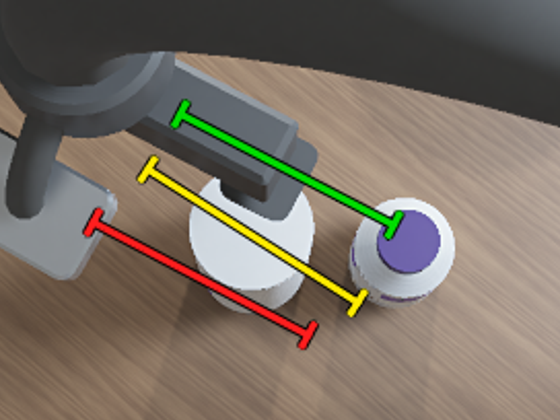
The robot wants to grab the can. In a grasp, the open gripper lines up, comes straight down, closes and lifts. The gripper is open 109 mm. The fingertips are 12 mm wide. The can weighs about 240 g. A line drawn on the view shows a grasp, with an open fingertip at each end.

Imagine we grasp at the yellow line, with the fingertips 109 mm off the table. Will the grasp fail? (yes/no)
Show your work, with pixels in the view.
Open fingertips: [147, 169] and [357, 302]
Way in: clear.
The fingers overlap it by 25 mm from their tips.
Width at the pads: 52 mm
Once gripped, the pads press on it head-on.
Weight: about 240 g
Center of mass: [252, 245], 0 mm horizontally from the middle of where it's gripped
The pads can hold that.
Answer: no
